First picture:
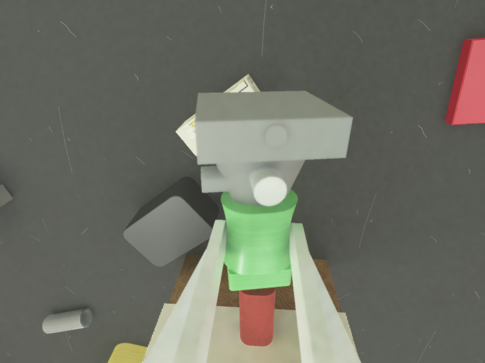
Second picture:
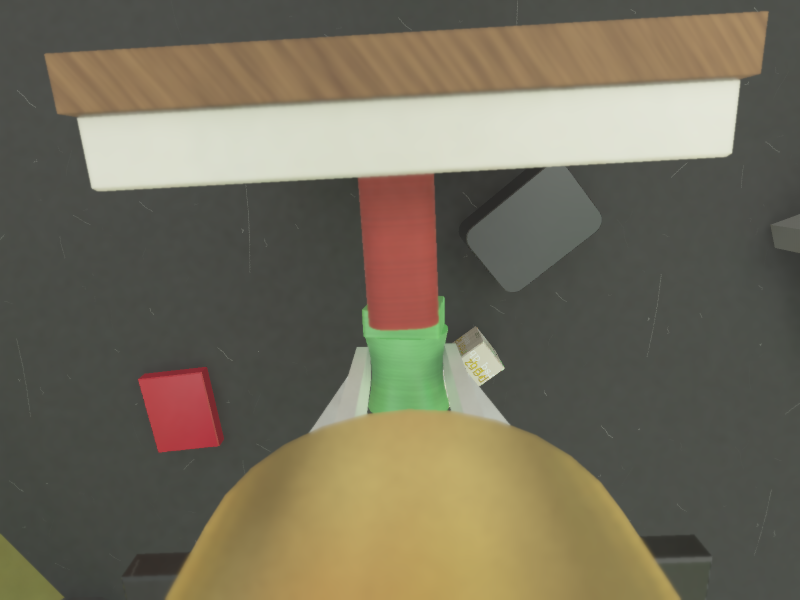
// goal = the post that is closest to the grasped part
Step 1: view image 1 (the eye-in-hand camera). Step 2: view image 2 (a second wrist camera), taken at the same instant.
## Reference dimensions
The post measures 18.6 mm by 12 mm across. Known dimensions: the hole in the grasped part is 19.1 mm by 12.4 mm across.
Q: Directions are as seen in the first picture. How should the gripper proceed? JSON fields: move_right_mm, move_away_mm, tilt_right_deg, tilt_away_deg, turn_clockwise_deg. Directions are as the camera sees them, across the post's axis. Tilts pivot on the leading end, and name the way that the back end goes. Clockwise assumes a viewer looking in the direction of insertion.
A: {"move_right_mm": 0.3, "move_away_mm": 0.1, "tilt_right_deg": -1, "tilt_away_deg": 1, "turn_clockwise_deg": 11}
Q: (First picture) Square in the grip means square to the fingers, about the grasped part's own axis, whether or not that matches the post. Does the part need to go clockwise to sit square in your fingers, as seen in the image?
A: Yes
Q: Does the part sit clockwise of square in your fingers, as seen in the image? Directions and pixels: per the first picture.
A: No
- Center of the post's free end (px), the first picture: (257, 285)
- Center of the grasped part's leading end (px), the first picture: (256, 271)
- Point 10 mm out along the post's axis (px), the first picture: (257, 271)
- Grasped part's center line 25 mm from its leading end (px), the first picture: (258, 229)
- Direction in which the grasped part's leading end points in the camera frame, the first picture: [0.00, 0.90, 0.44]
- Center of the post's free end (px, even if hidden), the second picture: (402, 276)
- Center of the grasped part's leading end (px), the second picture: (404, 302)
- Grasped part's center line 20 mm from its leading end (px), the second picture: (406, 351)
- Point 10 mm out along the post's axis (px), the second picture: (403, 302)
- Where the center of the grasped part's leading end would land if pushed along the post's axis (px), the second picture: (403, 276)
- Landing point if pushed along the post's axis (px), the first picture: (256, 286)
